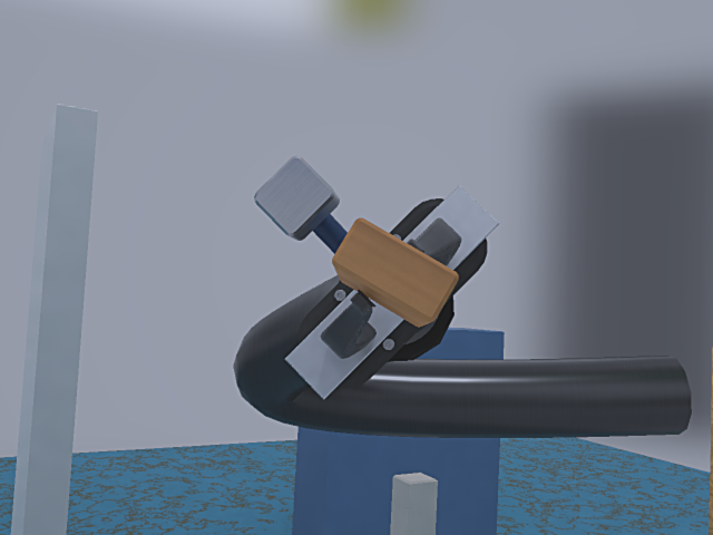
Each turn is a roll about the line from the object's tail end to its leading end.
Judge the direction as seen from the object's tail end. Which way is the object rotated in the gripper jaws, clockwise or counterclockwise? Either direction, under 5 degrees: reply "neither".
clockwise
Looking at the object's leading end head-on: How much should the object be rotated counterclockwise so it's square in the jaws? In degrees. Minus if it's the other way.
-15
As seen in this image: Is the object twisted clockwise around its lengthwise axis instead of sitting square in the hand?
no
